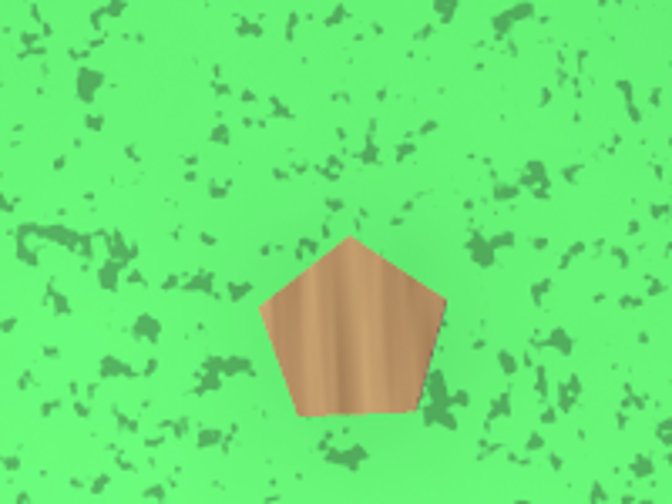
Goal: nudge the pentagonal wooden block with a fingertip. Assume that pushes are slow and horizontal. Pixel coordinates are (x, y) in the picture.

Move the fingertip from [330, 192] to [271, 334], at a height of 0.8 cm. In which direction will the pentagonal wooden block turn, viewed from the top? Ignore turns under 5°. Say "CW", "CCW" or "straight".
CCW
